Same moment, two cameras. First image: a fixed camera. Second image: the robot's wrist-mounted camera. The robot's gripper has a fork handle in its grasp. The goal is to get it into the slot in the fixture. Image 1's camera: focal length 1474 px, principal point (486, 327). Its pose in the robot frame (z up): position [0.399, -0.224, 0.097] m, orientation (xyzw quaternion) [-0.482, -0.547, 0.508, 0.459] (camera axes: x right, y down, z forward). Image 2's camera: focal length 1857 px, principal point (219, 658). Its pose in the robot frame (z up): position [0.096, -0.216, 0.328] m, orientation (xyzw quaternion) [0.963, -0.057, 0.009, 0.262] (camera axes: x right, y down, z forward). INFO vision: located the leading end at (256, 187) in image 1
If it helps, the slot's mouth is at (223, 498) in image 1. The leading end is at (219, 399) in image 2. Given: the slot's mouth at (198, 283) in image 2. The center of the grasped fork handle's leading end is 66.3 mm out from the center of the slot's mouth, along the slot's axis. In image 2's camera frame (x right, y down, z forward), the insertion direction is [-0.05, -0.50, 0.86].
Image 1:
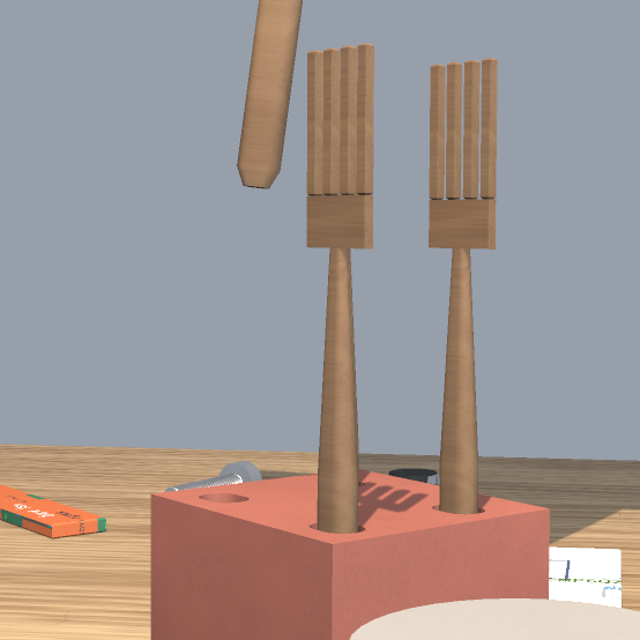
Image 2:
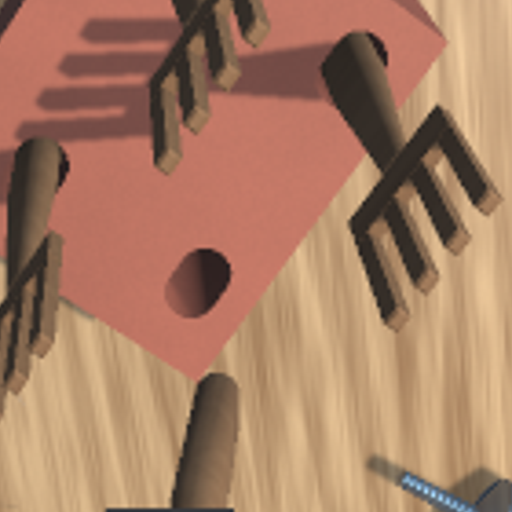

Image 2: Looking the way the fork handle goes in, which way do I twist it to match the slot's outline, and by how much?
Clockwise, 36°

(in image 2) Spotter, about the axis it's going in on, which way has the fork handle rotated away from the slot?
Counterclockwise

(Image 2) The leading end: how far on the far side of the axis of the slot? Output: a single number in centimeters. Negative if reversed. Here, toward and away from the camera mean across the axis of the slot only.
-0.72

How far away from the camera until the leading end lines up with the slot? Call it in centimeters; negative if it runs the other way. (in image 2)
+0.72

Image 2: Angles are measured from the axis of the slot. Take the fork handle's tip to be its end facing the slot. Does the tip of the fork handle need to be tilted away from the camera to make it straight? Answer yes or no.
no

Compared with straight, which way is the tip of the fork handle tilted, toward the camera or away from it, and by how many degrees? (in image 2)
Away from the camera, 6°
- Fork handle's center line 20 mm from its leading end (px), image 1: (268, 92)
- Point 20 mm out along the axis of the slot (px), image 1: (223, 405)
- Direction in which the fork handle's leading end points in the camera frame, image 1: [-0.13, 0.99, -0.01]
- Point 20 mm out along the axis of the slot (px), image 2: (202, 327)
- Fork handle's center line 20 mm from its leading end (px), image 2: (210, 448)
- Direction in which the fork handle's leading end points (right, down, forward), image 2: [0.05, -0.42, 0.91]
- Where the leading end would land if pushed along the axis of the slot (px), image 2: (199, 239)
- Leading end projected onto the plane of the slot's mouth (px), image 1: (255, 500)
